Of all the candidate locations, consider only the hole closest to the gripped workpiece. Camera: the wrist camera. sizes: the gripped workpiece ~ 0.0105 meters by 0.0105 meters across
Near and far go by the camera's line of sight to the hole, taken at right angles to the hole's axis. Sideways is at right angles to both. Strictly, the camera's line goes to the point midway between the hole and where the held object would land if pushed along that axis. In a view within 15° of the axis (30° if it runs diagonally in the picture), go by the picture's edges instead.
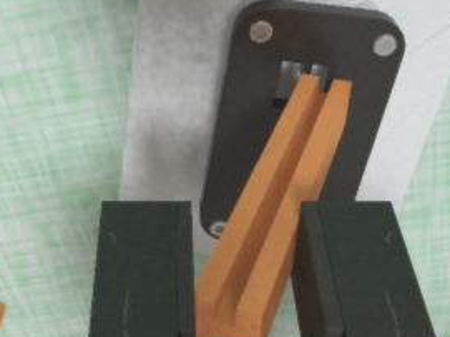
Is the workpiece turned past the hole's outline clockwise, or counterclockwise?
counterclockwise
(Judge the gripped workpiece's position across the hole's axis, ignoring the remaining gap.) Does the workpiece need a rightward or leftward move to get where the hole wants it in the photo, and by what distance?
Leftward, 3.6 mm
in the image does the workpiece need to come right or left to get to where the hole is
left
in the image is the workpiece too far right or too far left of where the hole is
too far right
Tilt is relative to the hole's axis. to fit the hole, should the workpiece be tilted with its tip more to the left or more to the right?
left
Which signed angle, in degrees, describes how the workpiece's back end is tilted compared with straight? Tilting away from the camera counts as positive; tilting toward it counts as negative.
-10°
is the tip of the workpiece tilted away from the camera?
yes
